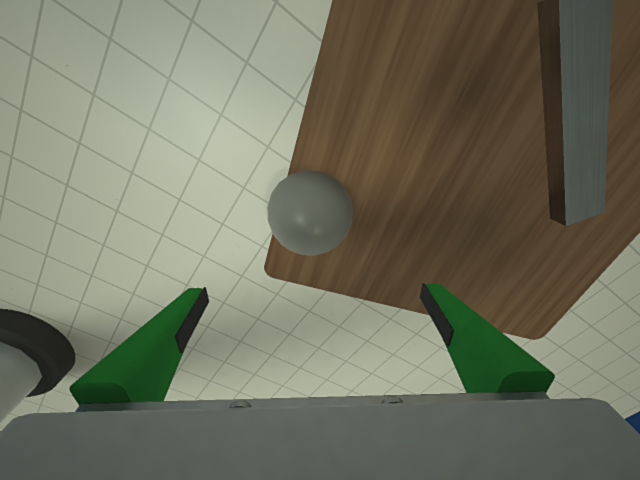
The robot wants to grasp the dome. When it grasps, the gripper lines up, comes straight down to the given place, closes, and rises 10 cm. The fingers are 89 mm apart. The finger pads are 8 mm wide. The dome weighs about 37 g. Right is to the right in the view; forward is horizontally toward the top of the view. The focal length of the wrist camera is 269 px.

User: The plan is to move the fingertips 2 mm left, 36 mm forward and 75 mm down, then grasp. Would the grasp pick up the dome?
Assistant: No

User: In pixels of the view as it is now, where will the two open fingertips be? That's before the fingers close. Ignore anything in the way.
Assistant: (236, 168) and (383, 167)

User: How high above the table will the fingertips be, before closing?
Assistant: 18 mm

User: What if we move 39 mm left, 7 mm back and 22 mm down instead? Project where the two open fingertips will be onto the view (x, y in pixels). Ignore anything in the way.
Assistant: (146, 279) and (325, 276)

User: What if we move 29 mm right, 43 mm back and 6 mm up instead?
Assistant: (282, 375) and (469, 370)

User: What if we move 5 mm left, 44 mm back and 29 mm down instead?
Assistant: (230, 323) and (382, 319)
